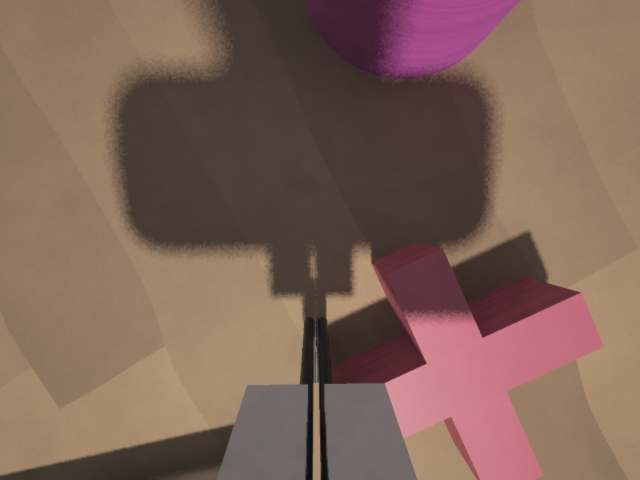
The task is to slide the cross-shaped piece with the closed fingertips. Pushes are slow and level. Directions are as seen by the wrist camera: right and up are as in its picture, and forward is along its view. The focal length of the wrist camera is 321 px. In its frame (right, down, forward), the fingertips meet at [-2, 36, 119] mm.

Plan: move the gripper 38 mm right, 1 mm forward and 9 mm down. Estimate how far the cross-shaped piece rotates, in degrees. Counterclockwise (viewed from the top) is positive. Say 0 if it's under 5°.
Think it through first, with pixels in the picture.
The push goes from [315, 336] to [416, 360].
In the picture, it goes mostly right.
The center of mass is at [449, 359]. Projected to the push's height, it's at [440, 350].
The push's line passes below the center of mass.
Pushing right, below the center of mass, turns it counterclockwise.
Answer: 23

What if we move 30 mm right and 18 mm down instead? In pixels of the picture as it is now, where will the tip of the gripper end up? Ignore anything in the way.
[395, 384]
